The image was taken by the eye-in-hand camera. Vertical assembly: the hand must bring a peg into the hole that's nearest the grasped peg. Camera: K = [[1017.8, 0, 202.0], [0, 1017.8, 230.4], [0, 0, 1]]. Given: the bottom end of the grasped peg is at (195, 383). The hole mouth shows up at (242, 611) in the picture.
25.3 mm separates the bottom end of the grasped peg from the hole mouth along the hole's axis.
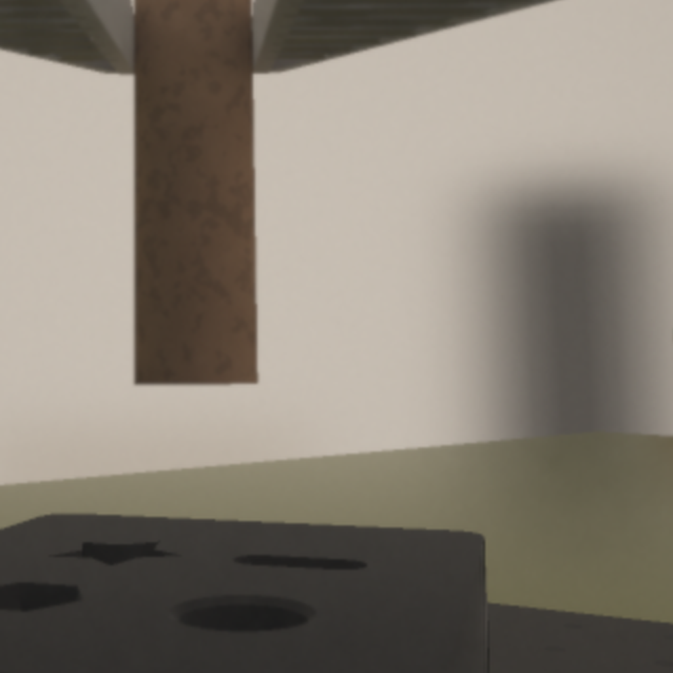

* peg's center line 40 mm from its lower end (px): (193, 39)
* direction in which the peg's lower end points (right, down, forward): [0.01, 0.99, -0.13]
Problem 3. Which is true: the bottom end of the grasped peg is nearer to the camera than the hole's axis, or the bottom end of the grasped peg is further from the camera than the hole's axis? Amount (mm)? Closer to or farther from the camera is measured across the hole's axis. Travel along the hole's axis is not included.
nearer, 2.5 mm
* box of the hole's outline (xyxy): [177, 596, 308, 629]
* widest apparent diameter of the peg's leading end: 124 px
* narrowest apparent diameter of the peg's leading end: 3 px
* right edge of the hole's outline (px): (308, 611)
